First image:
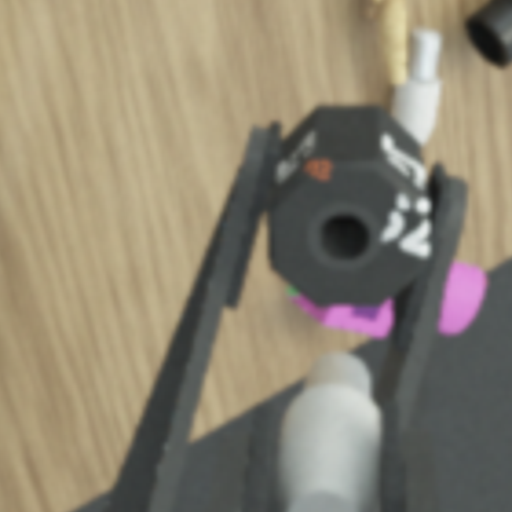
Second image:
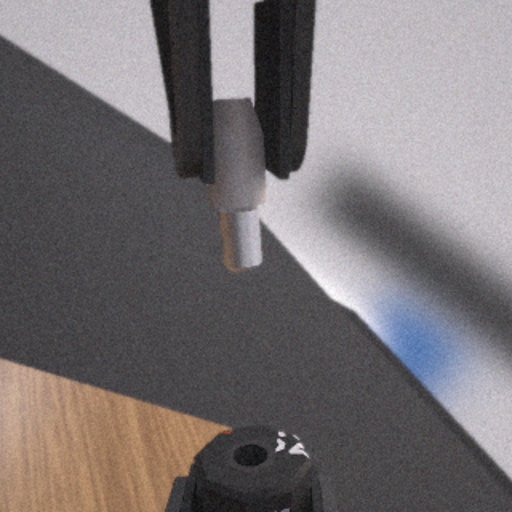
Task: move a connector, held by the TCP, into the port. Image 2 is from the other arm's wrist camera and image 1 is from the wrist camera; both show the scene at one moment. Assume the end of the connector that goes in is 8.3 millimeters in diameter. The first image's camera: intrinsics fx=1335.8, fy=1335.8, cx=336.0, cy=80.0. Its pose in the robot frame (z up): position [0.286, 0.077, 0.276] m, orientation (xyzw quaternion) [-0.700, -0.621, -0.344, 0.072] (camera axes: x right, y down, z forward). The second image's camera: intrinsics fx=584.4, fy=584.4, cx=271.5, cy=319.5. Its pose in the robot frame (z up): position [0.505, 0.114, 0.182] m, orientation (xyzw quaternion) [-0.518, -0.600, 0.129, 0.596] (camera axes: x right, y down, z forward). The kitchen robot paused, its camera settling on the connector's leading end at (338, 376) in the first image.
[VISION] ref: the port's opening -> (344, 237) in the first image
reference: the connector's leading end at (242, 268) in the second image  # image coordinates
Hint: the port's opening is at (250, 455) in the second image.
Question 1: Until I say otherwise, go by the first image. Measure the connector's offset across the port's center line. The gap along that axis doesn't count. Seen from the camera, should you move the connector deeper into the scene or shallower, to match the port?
Deeper
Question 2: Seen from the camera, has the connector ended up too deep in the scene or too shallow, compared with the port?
Too shallow
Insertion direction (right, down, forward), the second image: [0.01, 0.91, 0.42]
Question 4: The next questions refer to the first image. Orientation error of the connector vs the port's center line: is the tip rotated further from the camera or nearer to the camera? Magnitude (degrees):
Further, 4°
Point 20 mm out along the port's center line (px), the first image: (342, 293)
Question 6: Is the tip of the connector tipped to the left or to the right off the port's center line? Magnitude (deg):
Right, 2°
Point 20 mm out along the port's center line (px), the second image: (248, 385)
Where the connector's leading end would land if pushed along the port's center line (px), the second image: (248, 449)
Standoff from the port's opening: 48 mm
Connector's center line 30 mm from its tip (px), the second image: (232, 121)
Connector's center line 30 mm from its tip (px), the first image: (325, 502)
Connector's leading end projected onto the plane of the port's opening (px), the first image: (344, 224)
